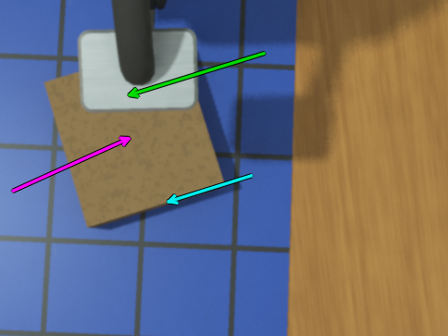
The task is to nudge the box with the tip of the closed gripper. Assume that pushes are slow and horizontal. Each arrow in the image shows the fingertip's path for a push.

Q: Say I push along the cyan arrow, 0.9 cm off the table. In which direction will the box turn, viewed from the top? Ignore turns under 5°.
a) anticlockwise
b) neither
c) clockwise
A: c
